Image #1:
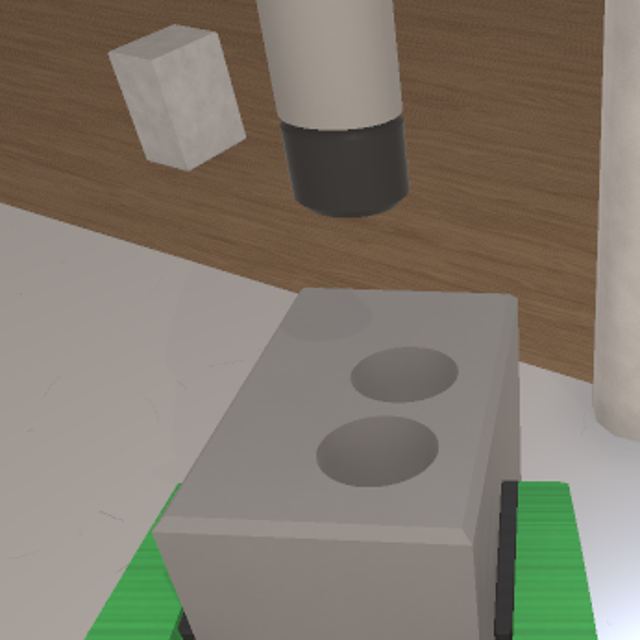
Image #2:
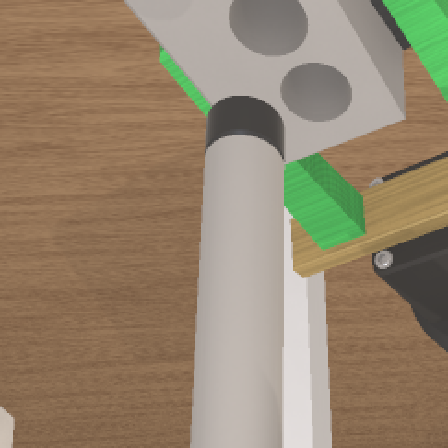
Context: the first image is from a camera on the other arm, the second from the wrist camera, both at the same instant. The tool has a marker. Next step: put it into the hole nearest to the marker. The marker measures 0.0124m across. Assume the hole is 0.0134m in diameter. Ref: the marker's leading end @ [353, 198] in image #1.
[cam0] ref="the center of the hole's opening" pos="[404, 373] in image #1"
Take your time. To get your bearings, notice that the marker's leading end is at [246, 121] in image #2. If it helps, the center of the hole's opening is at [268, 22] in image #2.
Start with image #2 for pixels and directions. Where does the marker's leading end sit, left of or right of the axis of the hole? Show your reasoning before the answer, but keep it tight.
Leading end at [246, 121], hole at [268, 22]
Gap along the axis ≈ 21.3 mm
Pushed straight in, it lands at [250, 28]
Its miss has a component of 17.8 px left
Scale that way ≈ 6.0 px/mm
Offset = 17.8 / 6.0 = 3.0 mm
Answer: Left
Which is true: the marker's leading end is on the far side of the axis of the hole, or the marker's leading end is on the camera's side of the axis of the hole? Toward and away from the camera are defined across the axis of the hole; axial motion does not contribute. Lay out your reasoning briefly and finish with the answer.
Image #2: leading end at [246, 121], hole at [268, 22]
Image #1: leading end at [353, 198], hole at [404, 373]
Let g be the gap along the axis, d the offset away from image #2's camera, and s the offset to the right in image #2
s ≈ -3.0 mm
In image #2 it looks 14.6 mm out along the axis: 0.62 g + 0.78 d + 0.01 s = 14.6
In image #1 it looks 19.0 mm out along the axis: 0.86 g - 0.33 d - 0.39 s = 19.0
Solving: g = 21.4 mm, d = 1.7 mm
Answer: Far side
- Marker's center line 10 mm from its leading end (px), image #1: [339, 98]
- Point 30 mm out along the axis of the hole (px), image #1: [372, 114]
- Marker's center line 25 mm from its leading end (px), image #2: [242, 247]
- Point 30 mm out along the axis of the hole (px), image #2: [263, 157]
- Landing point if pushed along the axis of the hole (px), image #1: [378, 371]
